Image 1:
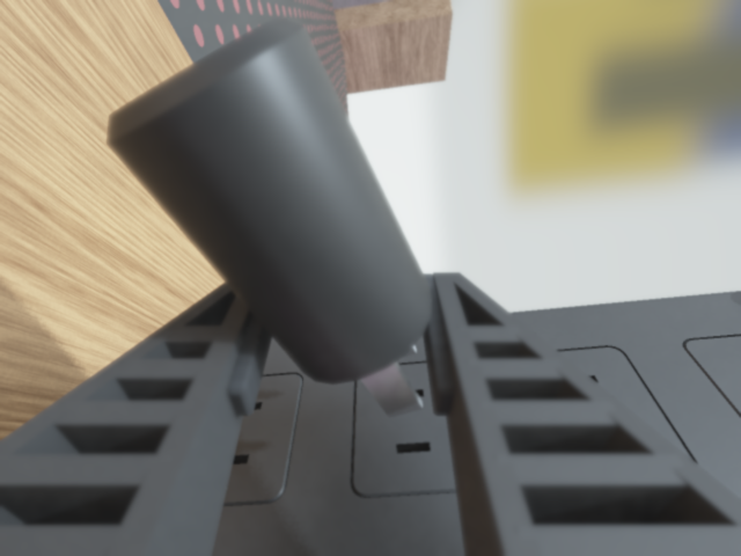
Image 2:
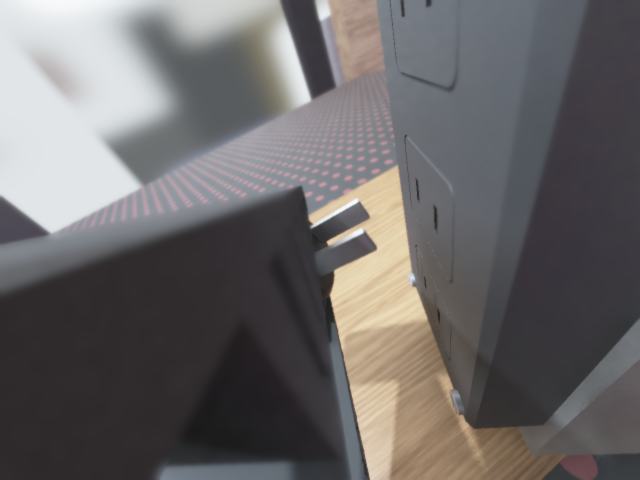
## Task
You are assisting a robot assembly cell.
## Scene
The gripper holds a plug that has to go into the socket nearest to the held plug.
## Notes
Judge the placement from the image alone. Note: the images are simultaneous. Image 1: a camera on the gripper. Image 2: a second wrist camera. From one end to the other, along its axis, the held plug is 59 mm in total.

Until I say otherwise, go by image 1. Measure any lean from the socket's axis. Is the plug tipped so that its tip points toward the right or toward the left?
Its tip points toward the right.
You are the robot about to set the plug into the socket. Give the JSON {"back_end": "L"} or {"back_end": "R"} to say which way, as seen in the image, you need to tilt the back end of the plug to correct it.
{"back_end": "R"}
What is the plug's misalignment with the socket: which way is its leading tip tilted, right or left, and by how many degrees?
Right, 18 degrees
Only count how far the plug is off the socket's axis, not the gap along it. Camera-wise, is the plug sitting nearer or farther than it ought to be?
nearer
